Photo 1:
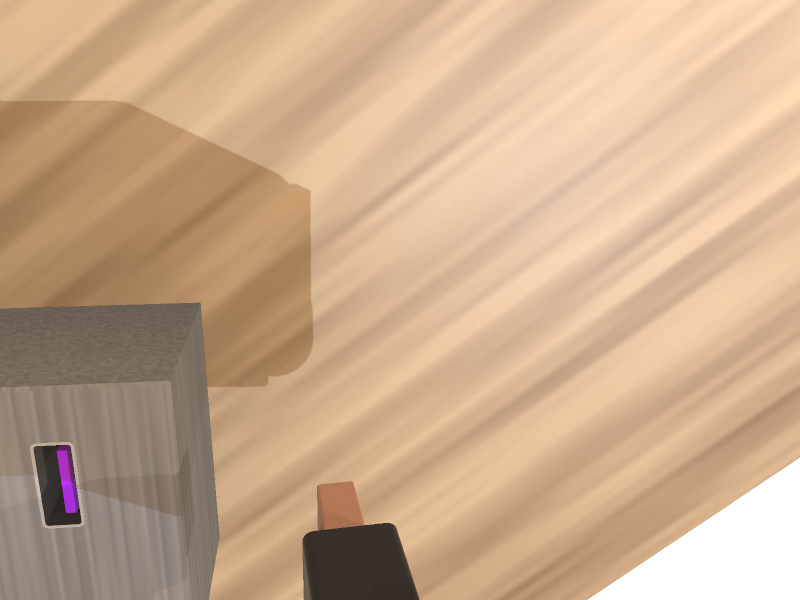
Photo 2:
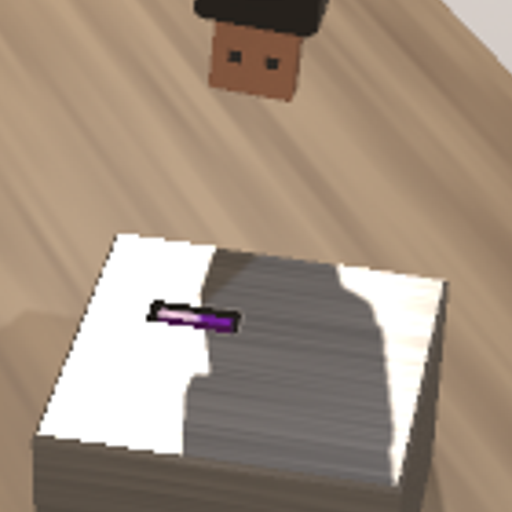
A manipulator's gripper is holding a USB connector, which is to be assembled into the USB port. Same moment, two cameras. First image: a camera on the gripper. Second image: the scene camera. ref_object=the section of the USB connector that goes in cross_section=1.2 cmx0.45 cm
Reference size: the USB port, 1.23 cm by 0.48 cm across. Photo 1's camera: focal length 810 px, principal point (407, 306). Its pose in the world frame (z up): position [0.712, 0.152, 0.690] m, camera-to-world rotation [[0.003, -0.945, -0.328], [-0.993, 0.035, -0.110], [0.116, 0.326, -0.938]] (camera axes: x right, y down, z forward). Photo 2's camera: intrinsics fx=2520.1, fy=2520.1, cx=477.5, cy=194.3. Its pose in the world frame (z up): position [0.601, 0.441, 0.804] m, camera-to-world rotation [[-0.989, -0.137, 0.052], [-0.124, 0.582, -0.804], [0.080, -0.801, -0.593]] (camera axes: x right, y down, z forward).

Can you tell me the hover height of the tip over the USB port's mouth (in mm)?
12
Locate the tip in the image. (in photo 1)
(335, 522)
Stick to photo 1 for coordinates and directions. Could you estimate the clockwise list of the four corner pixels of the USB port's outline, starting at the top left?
(32, 446), (70, 444), (82, 523), (45, 526)
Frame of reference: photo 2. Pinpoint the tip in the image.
(252, 88)
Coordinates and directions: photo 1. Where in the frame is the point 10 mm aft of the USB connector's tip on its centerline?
(346, 575)
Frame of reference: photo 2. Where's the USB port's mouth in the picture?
(193, 317)
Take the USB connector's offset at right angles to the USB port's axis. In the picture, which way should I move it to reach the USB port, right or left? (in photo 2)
left
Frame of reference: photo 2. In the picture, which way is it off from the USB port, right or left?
right
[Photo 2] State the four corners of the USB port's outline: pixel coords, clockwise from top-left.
(152, 299), (243, 312), (235, 335), (144, 321)
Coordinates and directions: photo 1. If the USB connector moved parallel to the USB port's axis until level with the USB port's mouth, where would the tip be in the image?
(332, 471)
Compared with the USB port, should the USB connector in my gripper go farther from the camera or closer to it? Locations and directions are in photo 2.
It should go closer to the camera.
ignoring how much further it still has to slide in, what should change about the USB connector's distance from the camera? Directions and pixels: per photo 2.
make it closer
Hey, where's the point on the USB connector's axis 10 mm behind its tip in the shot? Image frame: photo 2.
(259, 25)
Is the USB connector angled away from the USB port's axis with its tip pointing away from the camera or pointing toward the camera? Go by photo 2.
toward
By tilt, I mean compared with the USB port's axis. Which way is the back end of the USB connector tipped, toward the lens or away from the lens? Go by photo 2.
Away from the lens
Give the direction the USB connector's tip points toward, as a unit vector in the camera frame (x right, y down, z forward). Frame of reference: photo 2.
[-0.14, 0.85, 0.51]
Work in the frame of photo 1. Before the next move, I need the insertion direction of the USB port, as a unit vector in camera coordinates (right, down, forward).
[-0.12, -0.33, 0.94]
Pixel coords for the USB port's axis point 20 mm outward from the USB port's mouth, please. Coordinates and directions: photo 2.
(195, 195)
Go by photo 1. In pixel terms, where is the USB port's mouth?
(58, 485)
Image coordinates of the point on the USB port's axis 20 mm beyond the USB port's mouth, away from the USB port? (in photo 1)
(6, 582)
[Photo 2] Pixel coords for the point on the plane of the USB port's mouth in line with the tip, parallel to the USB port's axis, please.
(250, 158)
